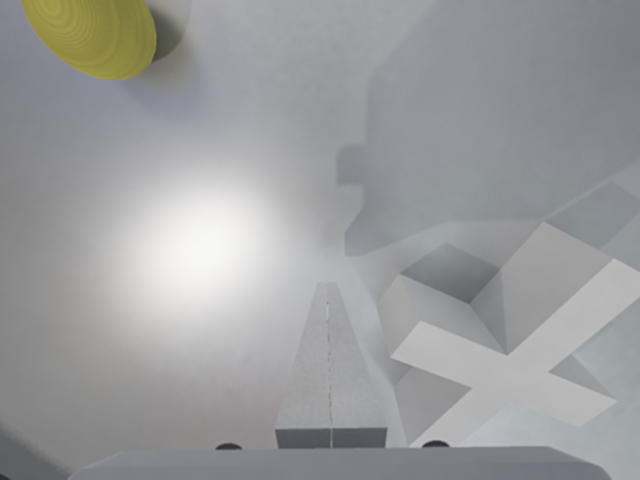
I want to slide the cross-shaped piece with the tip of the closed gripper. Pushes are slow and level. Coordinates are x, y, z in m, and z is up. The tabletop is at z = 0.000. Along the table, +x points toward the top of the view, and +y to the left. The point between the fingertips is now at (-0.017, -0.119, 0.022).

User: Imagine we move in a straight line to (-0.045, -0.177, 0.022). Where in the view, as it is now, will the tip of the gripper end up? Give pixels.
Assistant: (448, 341)

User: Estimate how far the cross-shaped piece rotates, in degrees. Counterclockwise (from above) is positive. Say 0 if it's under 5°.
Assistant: 0
